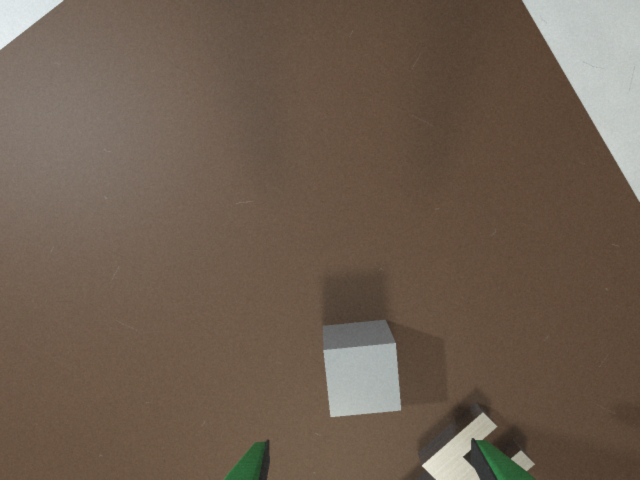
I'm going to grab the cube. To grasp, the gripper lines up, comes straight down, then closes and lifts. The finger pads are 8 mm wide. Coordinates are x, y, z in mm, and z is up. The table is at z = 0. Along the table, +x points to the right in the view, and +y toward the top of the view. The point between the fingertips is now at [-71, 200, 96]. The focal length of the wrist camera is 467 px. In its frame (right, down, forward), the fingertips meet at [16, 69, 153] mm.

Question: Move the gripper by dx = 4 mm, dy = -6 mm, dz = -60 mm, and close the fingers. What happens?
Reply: The fingers miss it, and close on air.
